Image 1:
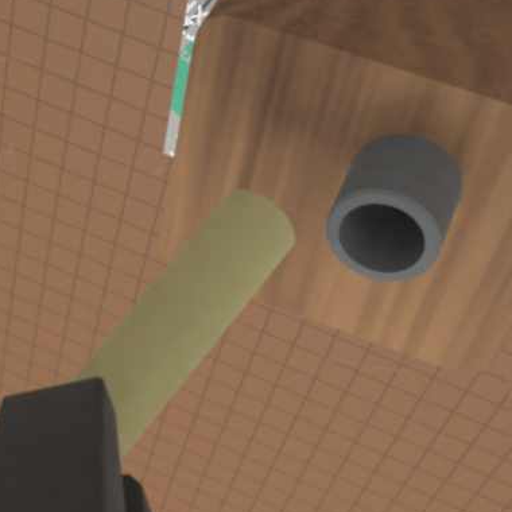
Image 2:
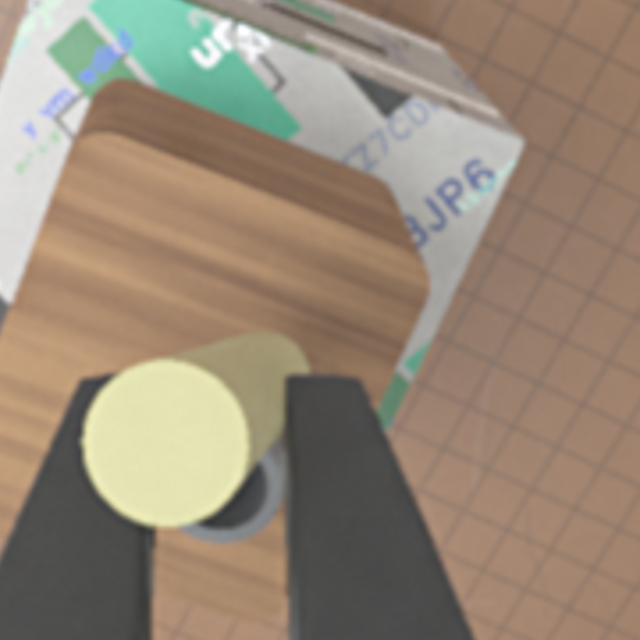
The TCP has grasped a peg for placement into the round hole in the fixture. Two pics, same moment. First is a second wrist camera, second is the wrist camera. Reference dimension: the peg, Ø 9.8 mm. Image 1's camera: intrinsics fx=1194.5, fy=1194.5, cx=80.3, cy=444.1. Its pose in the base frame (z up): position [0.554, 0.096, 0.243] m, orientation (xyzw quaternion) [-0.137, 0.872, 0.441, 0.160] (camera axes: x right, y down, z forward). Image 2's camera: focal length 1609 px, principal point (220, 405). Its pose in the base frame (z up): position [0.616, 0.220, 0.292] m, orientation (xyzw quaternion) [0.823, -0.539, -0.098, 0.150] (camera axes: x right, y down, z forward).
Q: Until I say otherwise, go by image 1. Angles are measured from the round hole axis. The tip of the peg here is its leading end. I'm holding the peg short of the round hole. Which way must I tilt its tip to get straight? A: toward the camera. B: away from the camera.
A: B

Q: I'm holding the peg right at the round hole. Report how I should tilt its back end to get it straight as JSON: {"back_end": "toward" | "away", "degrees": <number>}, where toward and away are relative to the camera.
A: {"back_end": "toward", "degrees": 13}

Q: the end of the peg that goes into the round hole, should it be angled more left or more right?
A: left

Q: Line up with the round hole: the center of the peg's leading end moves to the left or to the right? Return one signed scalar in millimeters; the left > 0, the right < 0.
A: -14
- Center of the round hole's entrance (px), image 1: (381, 239)
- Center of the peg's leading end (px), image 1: (259, 221)
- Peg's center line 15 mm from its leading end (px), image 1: (186, 309)
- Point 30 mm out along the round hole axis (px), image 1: (305, 422)
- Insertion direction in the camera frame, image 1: [0.40, -0.73, 0.56]
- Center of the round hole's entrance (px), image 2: (221, 487)
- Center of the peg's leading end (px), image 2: (262, 379)
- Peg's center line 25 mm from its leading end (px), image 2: (238, 394)
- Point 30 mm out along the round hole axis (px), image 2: (221, 621)
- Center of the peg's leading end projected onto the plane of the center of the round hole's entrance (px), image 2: (261, 369)
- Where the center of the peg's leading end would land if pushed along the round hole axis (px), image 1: (266, 206)
